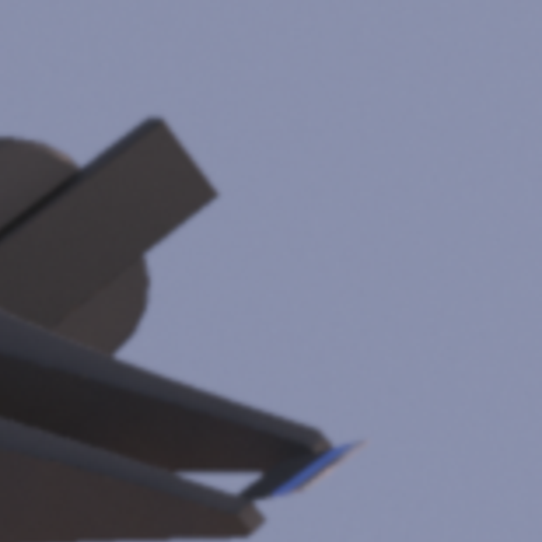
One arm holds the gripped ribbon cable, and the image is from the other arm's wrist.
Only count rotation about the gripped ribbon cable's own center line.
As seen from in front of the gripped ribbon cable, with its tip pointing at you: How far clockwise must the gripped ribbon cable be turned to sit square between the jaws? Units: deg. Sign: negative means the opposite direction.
-5
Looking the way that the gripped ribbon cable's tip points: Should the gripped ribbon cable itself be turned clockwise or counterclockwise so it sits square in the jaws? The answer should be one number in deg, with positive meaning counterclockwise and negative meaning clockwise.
-5
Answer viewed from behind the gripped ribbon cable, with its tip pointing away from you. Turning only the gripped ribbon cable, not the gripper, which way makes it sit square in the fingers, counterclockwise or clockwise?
clockwise
